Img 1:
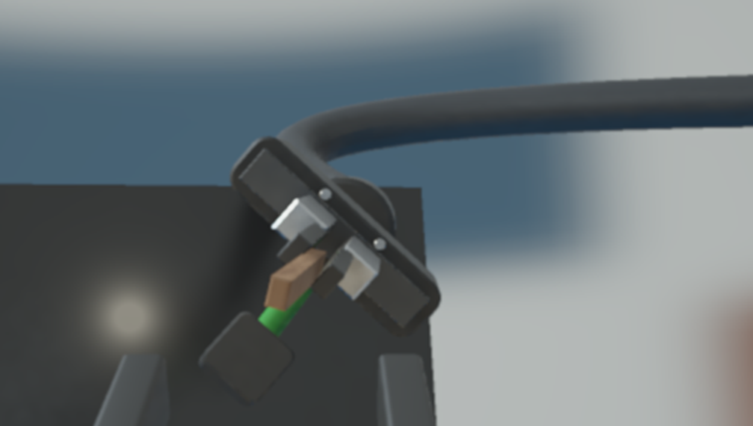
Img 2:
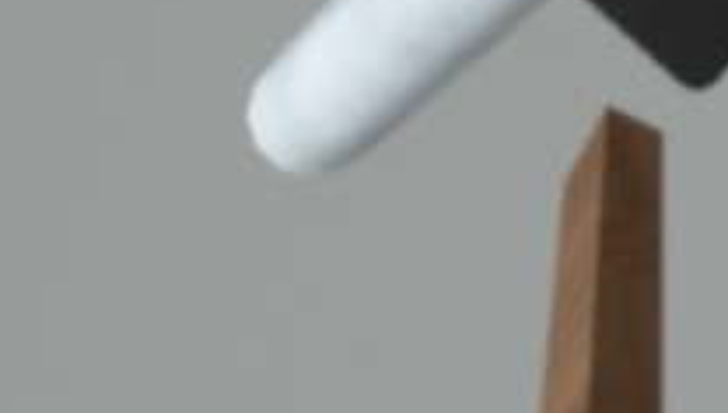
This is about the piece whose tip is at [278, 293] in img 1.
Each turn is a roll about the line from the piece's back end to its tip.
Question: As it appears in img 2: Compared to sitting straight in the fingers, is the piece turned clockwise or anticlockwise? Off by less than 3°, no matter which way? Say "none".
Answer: clockwise
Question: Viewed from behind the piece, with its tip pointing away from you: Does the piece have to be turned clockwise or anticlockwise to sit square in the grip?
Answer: anticlockwise
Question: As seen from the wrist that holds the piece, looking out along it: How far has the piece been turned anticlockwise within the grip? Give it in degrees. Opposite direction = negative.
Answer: -29
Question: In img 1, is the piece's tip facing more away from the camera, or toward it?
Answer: toward
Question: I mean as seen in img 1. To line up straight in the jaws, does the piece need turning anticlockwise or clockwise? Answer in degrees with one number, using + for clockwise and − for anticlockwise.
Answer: 29
